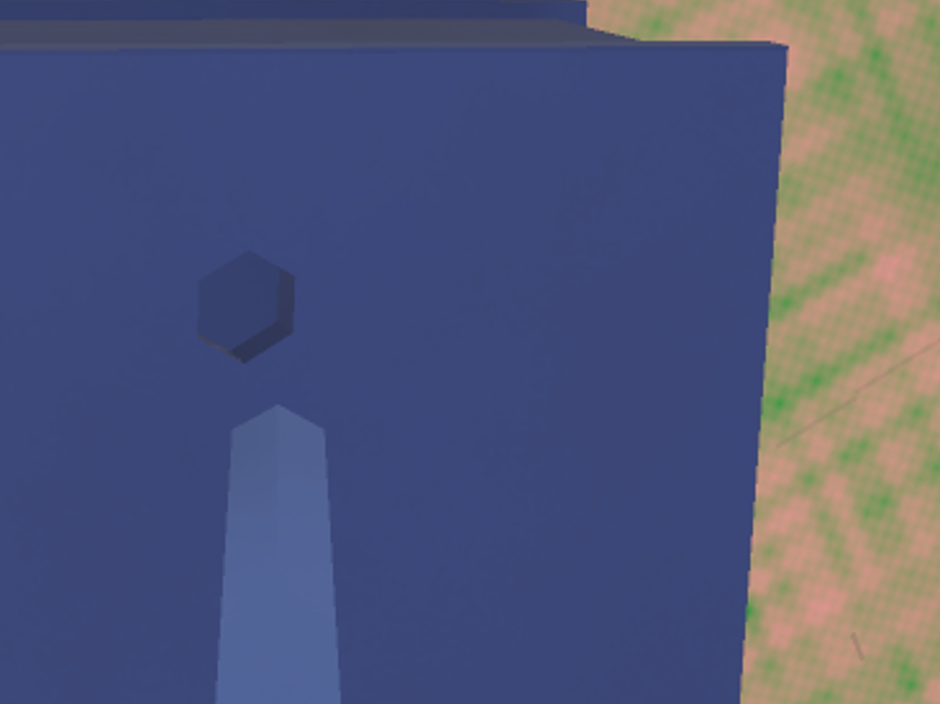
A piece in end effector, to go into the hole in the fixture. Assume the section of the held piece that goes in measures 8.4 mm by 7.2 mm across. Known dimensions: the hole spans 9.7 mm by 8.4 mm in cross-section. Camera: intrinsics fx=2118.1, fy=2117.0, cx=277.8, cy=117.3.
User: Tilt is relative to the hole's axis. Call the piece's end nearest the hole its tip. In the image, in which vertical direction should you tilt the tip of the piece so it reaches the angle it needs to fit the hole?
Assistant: Down

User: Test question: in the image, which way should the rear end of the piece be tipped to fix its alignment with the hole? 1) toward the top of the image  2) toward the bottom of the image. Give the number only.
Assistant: 1

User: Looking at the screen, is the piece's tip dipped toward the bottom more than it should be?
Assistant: No

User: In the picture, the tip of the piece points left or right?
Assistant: right

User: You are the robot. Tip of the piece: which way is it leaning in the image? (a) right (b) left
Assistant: a

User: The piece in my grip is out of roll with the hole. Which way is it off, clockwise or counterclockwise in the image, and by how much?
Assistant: Counterclockwise, by 3°.

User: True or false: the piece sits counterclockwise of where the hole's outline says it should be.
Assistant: True.

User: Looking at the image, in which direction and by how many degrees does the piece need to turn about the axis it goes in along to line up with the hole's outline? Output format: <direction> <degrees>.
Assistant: clockwise 3

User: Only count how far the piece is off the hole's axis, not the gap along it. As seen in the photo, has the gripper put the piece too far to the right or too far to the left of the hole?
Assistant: It has put it too far to the left.

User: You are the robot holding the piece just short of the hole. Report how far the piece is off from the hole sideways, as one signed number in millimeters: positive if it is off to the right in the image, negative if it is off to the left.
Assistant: -0.9 mm

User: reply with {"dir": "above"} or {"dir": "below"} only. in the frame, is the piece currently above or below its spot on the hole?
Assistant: {"dir": "below"}
